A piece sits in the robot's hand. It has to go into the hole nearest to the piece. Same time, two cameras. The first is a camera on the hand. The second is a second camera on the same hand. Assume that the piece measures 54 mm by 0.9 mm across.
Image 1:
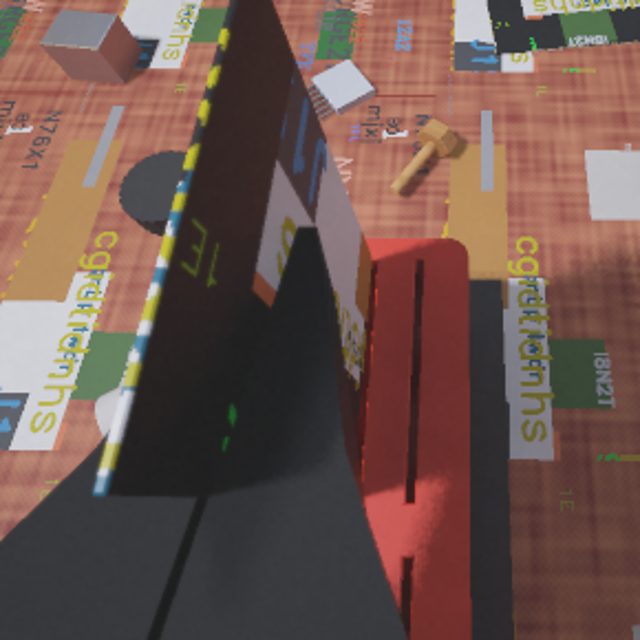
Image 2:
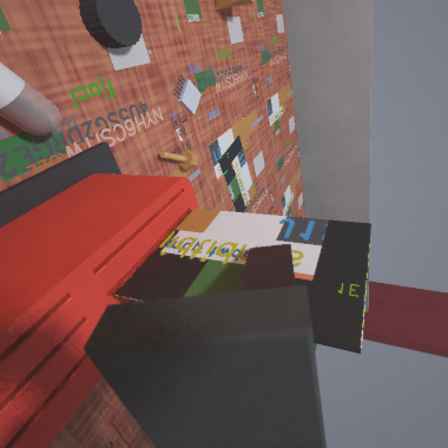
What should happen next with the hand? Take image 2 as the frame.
It's lined up and straight, so slide it straight in.
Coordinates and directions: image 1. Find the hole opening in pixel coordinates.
(365, 369)
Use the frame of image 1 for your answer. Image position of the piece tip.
(361, 366)
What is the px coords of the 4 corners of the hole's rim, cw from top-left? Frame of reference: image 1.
(370, 261), (377, 261), (358, 500), (349, 500)
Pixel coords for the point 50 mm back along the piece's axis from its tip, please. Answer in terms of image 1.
(302, 291)
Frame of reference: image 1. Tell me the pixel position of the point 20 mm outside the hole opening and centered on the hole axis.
(348, 347)
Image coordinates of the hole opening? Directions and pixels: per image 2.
(156, 244)
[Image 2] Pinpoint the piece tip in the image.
(161, 244)
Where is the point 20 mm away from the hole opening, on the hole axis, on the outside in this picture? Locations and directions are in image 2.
(194, 250)
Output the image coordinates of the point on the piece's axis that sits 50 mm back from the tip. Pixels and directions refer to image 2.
(267, 259)
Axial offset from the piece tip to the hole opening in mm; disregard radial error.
2.7 mm
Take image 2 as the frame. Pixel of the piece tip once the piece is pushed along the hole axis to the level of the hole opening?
(156, 244)
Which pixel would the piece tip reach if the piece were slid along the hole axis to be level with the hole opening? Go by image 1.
(363, 369)
